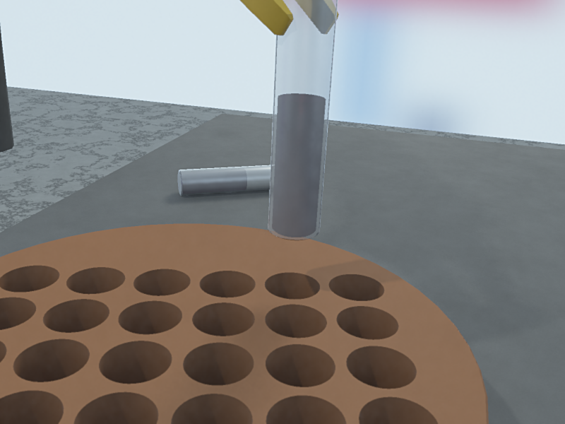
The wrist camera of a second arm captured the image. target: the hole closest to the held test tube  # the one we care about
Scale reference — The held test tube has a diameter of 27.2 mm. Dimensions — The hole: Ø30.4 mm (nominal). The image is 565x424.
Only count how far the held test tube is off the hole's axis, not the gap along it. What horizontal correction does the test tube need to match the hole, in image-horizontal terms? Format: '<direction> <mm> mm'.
right 1 mm
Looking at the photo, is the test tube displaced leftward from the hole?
Yes
